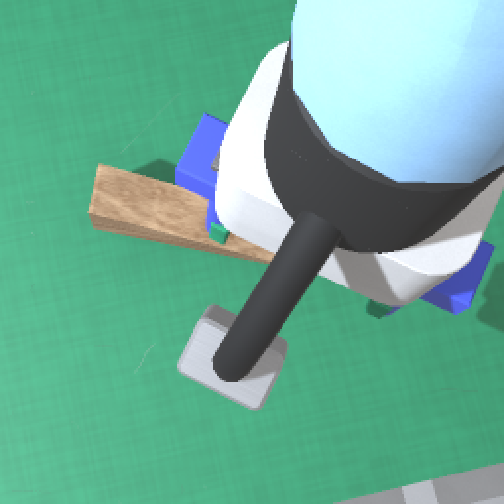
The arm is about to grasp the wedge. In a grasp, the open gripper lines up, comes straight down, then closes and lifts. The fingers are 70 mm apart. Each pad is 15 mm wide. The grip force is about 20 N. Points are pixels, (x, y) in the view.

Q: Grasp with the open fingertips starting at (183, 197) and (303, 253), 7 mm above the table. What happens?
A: A finger hits the wedge on the way in.
